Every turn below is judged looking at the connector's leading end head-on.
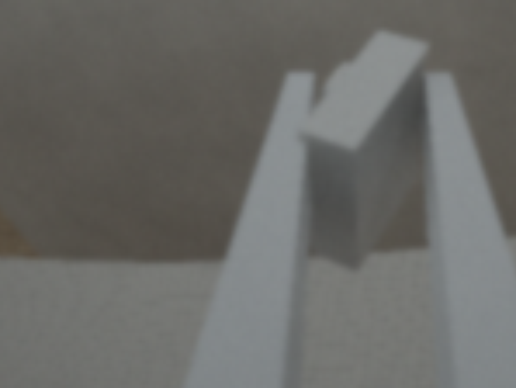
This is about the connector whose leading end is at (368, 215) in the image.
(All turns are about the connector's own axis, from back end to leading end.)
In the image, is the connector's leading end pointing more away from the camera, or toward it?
away
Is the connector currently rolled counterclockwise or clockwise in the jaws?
counterclockwise
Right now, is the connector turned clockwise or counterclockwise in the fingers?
counterclockwise
